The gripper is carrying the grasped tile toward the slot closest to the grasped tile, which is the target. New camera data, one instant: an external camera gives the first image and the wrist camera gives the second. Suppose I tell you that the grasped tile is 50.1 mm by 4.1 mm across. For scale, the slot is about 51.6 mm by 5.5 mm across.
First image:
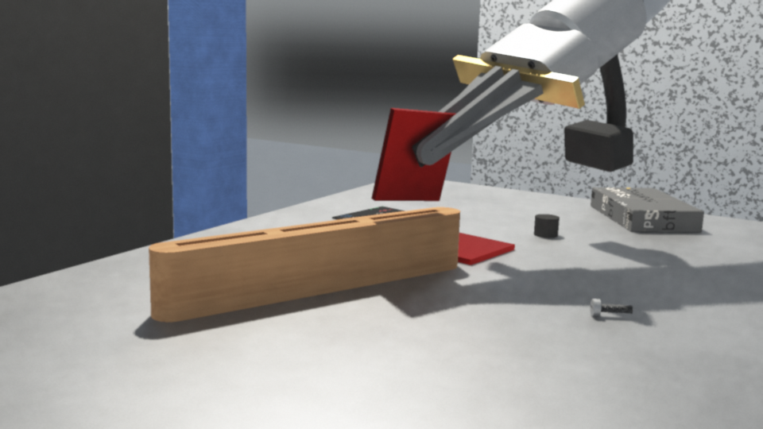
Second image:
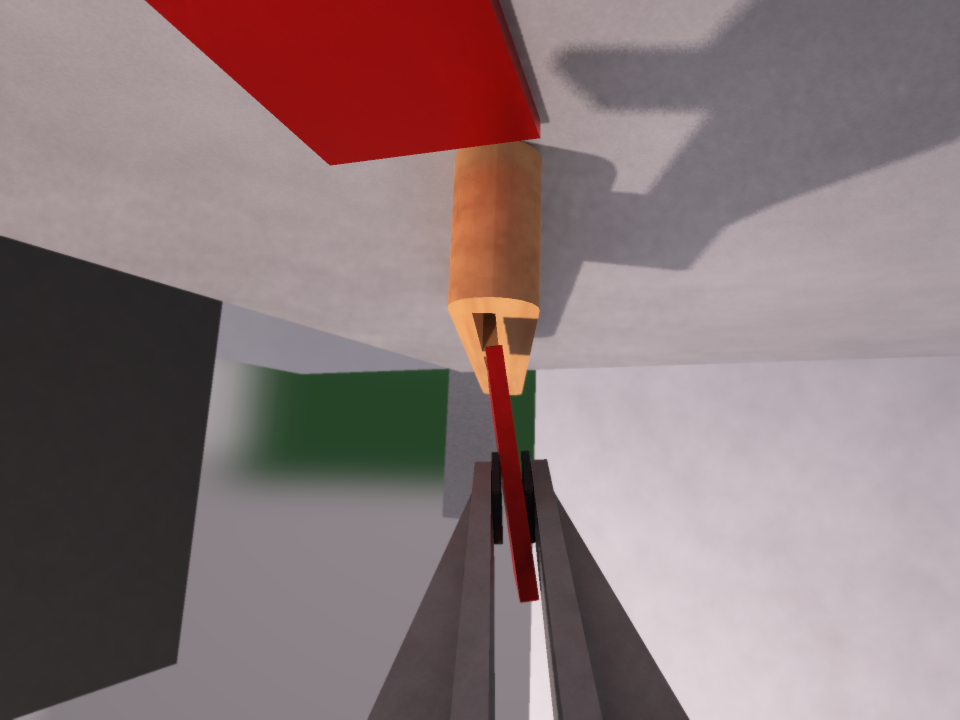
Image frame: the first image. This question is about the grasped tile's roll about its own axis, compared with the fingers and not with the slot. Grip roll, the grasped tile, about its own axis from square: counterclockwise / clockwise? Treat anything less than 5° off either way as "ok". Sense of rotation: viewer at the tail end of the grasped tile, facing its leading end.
ok
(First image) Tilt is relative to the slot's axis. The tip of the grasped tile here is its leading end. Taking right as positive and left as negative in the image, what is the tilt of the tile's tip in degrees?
-10°
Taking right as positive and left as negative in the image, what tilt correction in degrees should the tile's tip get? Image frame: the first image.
10°
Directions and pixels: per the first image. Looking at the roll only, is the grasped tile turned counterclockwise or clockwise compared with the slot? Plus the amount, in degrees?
Clockwise, 1°
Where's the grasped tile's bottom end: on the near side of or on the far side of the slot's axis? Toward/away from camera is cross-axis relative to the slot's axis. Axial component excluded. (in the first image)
Near side
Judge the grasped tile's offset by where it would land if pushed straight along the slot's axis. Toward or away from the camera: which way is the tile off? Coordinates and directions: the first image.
Toward the camera
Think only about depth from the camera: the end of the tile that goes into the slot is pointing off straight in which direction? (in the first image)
Away from the camera
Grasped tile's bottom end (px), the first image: (406, 200)
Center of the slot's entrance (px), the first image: (405, 214)
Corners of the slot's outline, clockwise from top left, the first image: (368, 218), (434, 209), (440, 211), (373, 220)
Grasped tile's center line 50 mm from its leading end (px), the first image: (424, 121)
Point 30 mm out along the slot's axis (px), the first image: (407, 166)
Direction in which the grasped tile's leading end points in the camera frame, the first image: [-0.20, 0.93, 0.30]
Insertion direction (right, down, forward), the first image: [-0.03, 0.98, 0.22]
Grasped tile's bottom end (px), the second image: (494, 370)
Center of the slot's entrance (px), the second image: (487, 335)
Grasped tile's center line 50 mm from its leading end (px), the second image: (521, 560)
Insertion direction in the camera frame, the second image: [0.04, -0.98, 0.19]
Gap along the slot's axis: 9.7 mm
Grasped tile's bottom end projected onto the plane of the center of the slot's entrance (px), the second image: (495, 336)
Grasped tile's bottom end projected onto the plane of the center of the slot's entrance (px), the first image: (405, 215)
